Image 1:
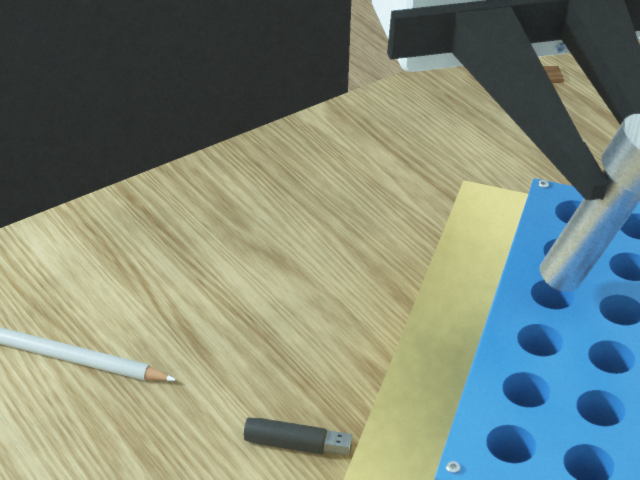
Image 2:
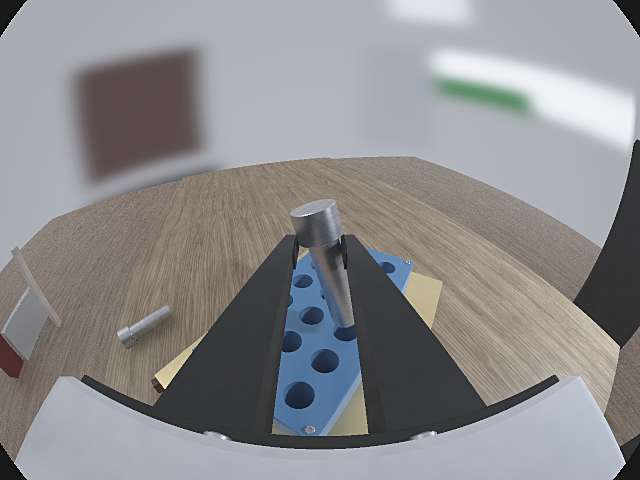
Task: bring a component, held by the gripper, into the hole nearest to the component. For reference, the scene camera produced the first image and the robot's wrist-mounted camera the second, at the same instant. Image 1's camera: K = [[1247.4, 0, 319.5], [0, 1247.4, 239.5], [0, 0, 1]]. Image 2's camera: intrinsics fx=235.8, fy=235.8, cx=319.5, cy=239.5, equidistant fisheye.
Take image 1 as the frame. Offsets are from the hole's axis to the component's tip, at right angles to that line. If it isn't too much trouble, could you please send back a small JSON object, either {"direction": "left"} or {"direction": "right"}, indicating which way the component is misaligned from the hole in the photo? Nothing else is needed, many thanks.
{"direction": "right"}
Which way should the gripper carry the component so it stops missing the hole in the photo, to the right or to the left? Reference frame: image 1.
It should carry it to the left.
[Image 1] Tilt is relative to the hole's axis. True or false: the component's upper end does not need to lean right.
true
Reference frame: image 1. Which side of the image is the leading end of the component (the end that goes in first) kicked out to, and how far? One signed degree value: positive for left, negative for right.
18°
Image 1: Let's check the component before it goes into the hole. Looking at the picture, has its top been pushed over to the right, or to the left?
Right
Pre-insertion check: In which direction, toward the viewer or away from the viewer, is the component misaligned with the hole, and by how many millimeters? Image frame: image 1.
Toward the viewer, 1.4 mm
